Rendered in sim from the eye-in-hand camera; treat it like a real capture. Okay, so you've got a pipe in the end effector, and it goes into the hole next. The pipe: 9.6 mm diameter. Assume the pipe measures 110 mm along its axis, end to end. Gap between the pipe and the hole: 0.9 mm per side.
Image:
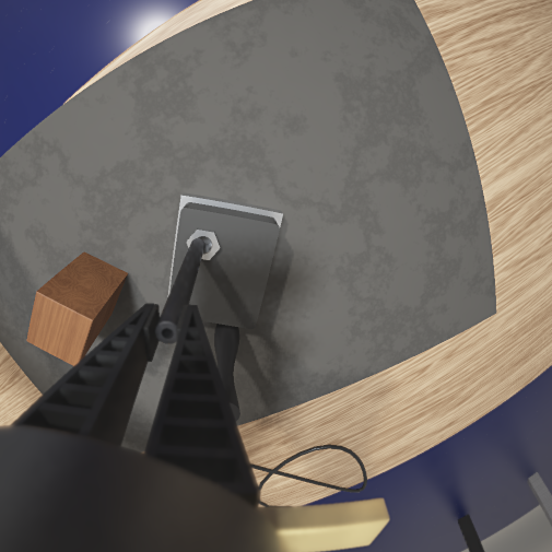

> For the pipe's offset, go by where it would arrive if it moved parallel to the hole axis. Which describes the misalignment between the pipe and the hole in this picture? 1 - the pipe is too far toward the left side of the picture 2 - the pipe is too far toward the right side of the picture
1

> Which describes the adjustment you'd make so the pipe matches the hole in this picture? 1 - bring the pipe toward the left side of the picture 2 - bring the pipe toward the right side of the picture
2

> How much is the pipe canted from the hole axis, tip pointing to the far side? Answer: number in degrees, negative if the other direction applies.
0

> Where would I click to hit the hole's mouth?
(203, 245)

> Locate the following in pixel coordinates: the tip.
(197, 245)

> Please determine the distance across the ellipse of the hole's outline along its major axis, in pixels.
17

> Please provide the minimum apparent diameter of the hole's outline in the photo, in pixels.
16

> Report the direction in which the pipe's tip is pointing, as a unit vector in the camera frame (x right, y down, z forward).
[0.03, -0.43, 0.90]

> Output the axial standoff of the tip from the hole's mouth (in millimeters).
2.0

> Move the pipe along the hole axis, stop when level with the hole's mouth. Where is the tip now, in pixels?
(198, 244)
